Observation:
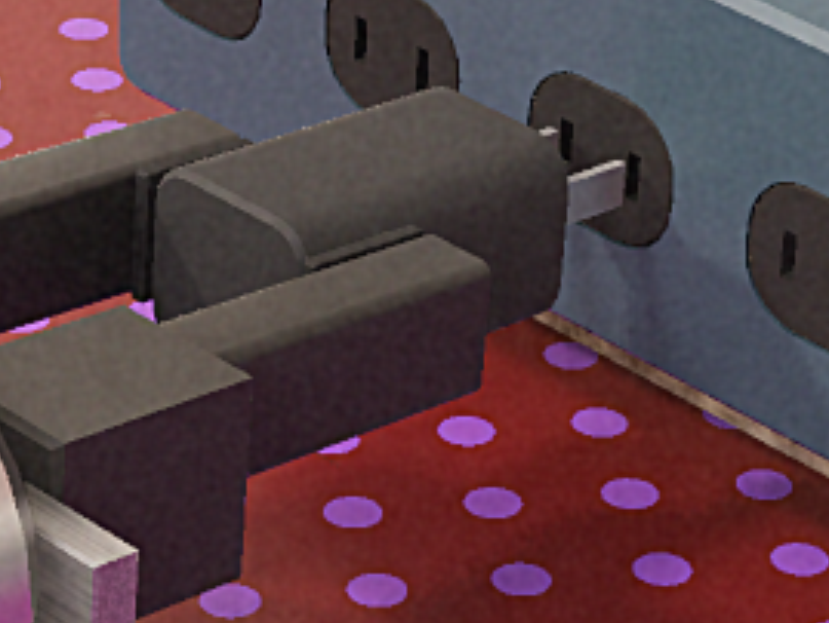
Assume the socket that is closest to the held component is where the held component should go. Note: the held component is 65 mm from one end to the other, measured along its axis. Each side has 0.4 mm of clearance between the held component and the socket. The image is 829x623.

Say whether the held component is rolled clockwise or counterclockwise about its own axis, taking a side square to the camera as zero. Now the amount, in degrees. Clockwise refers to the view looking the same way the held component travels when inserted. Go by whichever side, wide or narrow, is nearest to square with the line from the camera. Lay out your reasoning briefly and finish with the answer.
Across its tip, its midline runs from (585, 186) to (589, 144)
Square to the camera, that would run from (595, 187) to (580, 143)
So it's rolled about 34° clockwise
So: 34° clockwise
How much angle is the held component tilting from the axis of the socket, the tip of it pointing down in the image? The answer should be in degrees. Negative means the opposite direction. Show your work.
Tip at (587, 165)
50 mm back along its center line: (312, 260)
If it were straight, that would be at (311, 277)
The difference has a component of 14.8 px up in the image
At about 7.92 px/mm, that's 14.8 / 7.92 = 1.9 mm
Its tail end leans asin(1.9 / 50) = 2° that way, so its tip points down in the image
So: 2
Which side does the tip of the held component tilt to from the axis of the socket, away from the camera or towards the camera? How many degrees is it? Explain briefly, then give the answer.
If it were straight, the held component would be seen about 49° from end-on
It's seen about 47° from end-on
Its tail end leans 49 - 47 = 2° towards the camera, so its tip points away from the camera
So: 2° away
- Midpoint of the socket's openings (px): (599, 160)
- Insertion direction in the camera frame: [0.64, -0.33, 0.69]
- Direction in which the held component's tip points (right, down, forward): [0.64, -0.29, 0.71]
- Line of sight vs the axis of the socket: 49°
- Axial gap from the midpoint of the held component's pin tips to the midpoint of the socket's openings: 1.9 mm
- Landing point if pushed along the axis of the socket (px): (597, 161)
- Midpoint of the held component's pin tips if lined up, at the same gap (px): (589, 164)
